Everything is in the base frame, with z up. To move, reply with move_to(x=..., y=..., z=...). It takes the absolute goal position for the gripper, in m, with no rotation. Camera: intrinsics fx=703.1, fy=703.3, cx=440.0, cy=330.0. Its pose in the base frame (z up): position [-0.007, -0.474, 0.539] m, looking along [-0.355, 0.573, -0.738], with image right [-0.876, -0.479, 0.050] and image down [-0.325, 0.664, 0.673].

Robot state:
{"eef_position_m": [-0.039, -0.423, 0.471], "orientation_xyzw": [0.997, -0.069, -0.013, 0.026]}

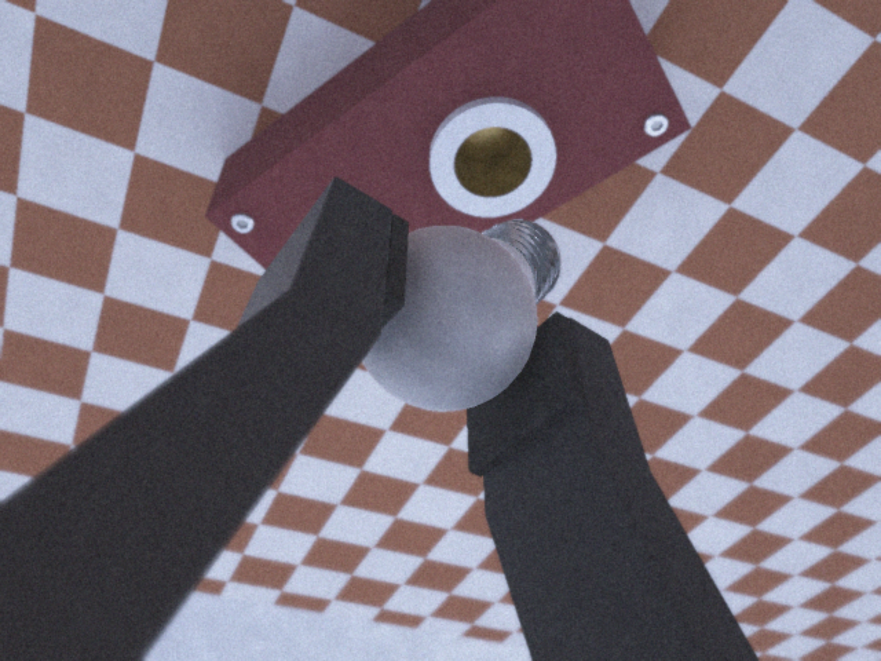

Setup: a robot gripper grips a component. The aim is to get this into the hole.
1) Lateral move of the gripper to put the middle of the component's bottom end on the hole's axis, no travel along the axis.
move_to(x=-0.038, y=-0.422, z=0.471)
